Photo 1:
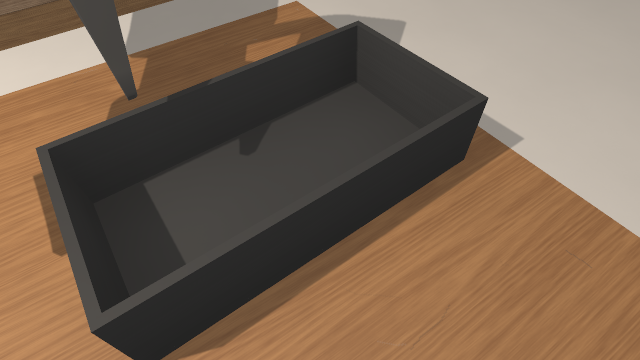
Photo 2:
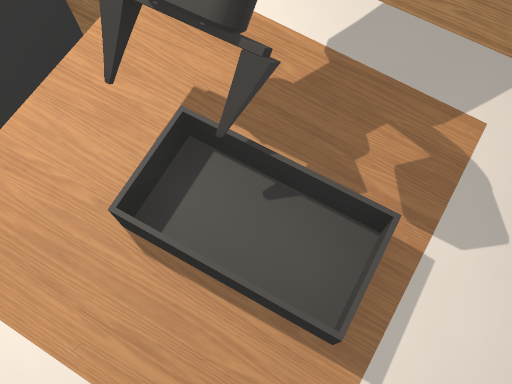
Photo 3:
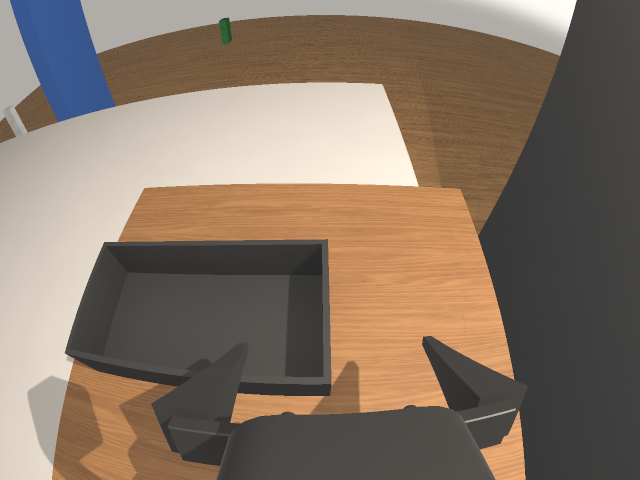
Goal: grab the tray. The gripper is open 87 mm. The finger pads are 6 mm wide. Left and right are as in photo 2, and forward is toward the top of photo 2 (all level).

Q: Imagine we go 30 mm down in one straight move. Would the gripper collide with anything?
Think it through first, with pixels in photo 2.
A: Path of the gripper's tip: [162, 109] to [169, 129]
Height above the table: 57 mm to 27 mm
After 20 mm, a finger hits the tray at [234, 137].
Answer: Yes
